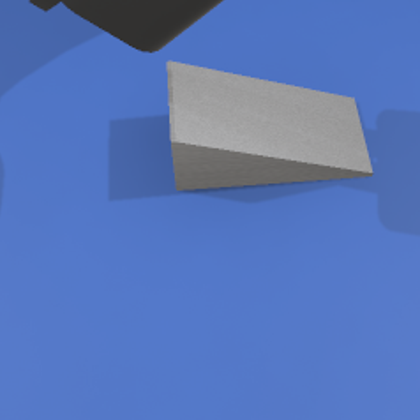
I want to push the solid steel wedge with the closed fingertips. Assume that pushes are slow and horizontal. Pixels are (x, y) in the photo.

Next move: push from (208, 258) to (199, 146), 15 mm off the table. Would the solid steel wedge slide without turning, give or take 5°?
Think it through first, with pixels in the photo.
In the photo, it goes mostly up.
The center of mass is at (241, 129).
The push's line passes left of the center of mass.
Pushing up, left of the center of mass, turns it clockwise.
Answer: No
